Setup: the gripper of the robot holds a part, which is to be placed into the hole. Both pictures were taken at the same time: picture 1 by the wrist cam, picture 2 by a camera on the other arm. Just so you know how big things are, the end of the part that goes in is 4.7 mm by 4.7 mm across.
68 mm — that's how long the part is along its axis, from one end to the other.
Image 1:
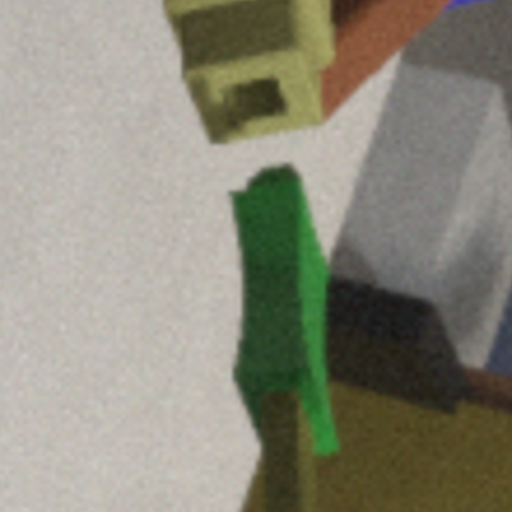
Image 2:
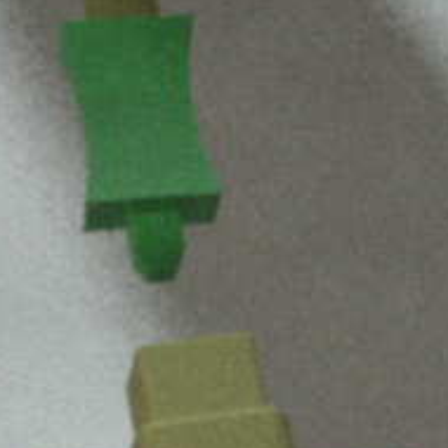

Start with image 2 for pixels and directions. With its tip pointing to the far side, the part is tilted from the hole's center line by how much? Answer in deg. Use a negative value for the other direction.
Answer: -1

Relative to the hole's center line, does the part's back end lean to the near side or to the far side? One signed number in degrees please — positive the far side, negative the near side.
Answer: +1

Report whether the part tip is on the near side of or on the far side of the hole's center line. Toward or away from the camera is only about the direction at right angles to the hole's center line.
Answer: near side

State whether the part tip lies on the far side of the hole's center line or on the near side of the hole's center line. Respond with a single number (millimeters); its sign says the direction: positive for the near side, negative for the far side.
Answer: +2

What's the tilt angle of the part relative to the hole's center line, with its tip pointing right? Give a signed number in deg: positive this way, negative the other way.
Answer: -2
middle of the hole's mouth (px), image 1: [253, 101]
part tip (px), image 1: [277, 174]
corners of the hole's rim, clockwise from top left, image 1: [217, 88], [275, 77], [289, 114], [232, 125]
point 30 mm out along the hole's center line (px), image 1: [267, 379]
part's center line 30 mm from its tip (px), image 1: [288, 460]
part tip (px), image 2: [161, 276]
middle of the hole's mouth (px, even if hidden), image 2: [187, 359]
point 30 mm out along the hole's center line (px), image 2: [131, 76]
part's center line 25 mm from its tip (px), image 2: [126, 42]
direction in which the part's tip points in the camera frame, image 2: [0.15, 0.95, -0.27]
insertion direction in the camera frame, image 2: [0.19, 0.95, -0.26]
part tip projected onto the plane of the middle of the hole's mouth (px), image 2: [176, 354]
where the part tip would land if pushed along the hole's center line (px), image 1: [273, 106]

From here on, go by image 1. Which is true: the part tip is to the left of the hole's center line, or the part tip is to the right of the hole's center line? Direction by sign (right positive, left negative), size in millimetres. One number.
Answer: +2

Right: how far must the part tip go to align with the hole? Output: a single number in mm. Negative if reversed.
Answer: -2
